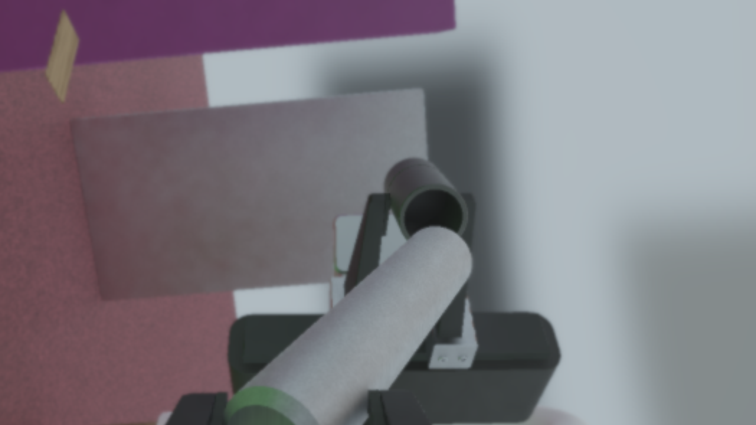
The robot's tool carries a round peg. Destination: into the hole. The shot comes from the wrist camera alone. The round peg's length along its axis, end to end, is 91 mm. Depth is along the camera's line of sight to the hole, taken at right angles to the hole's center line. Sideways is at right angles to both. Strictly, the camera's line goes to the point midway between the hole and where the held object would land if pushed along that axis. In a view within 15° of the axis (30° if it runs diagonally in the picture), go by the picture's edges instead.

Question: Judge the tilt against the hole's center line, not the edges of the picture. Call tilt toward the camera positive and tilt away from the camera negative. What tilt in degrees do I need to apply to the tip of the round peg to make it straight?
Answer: +16°
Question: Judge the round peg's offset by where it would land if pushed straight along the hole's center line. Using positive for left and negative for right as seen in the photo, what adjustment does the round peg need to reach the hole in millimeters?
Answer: -4.4 mm
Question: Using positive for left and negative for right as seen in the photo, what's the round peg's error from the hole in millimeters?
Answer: +4.4 mm
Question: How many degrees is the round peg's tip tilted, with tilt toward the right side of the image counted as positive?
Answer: 23°
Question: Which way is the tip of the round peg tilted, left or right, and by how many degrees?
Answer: Right, 23 degrees
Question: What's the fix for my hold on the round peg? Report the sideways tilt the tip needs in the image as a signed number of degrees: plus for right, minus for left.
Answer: -23°
